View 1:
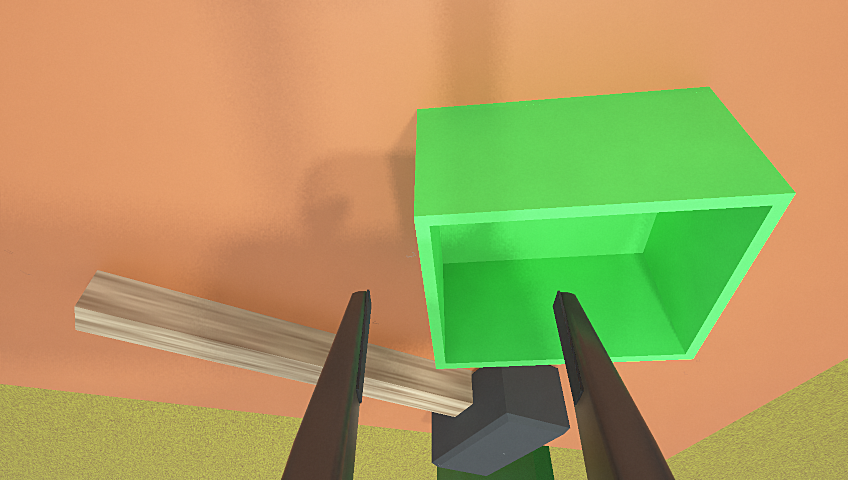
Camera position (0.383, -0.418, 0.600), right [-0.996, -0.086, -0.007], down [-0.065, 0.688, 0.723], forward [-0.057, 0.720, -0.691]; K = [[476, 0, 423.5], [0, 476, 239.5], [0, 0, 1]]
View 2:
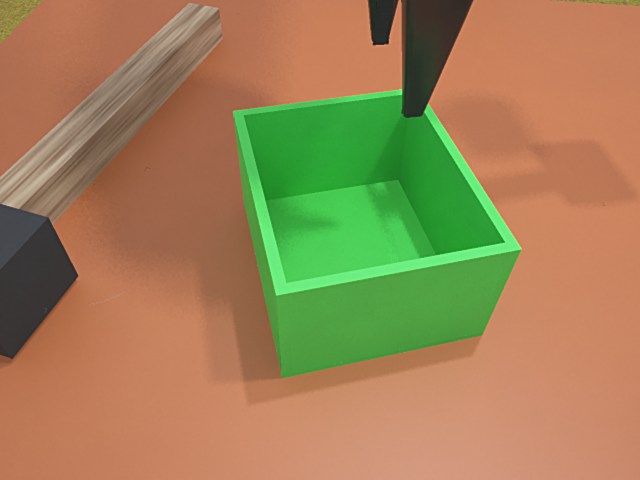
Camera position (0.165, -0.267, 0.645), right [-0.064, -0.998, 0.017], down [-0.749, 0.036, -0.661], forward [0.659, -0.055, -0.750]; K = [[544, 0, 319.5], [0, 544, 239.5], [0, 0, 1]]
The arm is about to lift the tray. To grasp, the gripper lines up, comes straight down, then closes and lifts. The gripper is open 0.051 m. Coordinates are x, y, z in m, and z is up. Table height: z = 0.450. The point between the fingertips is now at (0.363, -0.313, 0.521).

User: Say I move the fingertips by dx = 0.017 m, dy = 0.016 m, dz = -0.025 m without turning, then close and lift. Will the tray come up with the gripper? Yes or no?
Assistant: Yes

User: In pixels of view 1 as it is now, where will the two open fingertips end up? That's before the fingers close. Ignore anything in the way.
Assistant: (326, 263) and (478, 264)

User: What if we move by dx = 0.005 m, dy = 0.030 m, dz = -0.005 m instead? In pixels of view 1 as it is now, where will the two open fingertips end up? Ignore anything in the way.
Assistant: (355, 338) and (511, 339)

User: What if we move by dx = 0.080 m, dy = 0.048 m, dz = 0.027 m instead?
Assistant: (94, 450) and (263, 451)

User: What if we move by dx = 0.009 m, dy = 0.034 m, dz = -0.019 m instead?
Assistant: (350, 310) and (494, 311)
